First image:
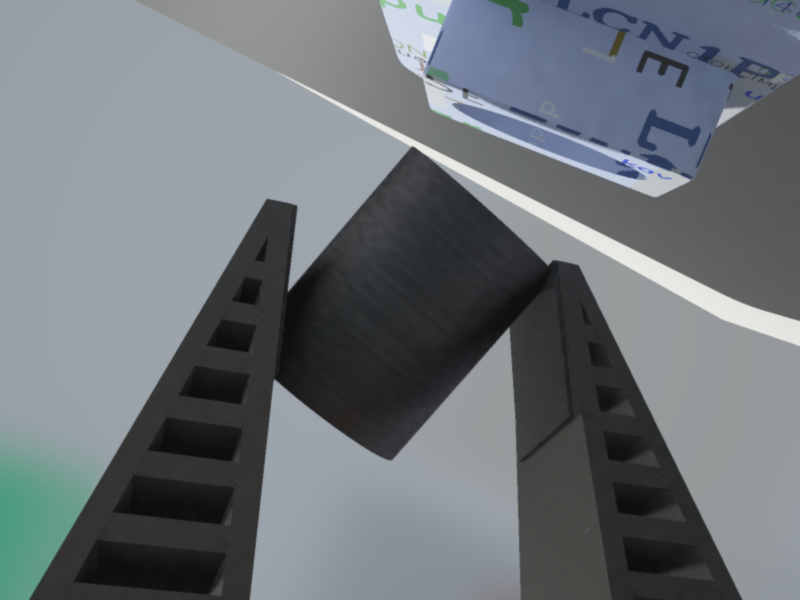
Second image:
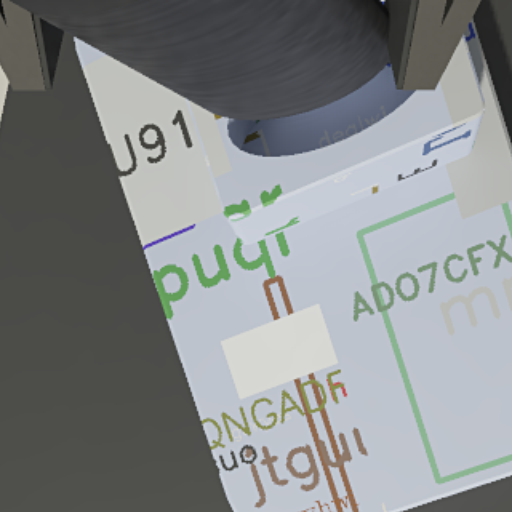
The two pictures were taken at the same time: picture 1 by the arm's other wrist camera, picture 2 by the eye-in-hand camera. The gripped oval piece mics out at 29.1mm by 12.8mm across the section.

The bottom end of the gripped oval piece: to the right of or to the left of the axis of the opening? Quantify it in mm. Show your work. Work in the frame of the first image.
Leading end at [485, 211], opening at [548, 141]
Gap along the axis ≈ 12.8 mm
Pushed straight in, it lands at [519, 130]
Its miss has a component of 31.6 px left
Scale that way ≈ 6.9 px/mm
Offset = 31.6 / 6.9 = 4.6 mm
So: Left, 4.6 mm

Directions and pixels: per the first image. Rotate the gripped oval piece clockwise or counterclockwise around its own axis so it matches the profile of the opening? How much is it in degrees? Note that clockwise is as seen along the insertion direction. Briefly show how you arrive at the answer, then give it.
Across its leading end, its midline runs from [414, 147] to [552, 272]
Matched to the opening, that would run from [412, 149] to [559, 275]
So it's rolled about 19° clockwise
So: Counterclockwise, 19°

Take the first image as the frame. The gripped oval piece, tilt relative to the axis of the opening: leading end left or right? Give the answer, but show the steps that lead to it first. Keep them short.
Leading end at [485, 211]
30 mm back along its center line: [352, 365]
If it were straight, that would be at [408, 400]
The difference has a component of 65.1 px left
At about 6.72 px/mm, that's 65.1 / 6.72 = 9.7 mm
Its back end leans asin(9.7 / 30) = 19° that way, so its leading end points right
So: Right

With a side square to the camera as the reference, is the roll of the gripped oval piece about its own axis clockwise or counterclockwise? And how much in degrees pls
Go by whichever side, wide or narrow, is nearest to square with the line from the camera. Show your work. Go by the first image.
Across its leading end, its midline runs from [414, 147] to [552, 272]
Square to the camera, that would run from [412, 148] to [559, 275]
So it's rolled about 16° clockwise
So: Clockwise, 16°
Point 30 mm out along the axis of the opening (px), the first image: [470, 332]
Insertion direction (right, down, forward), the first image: [0.37, -0.93, -0.05]
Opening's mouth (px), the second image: [328, 91]
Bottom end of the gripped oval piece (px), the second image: [287, 61]
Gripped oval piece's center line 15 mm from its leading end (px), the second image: [233, 18]
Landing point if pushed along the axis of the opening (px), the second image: [297, 104]
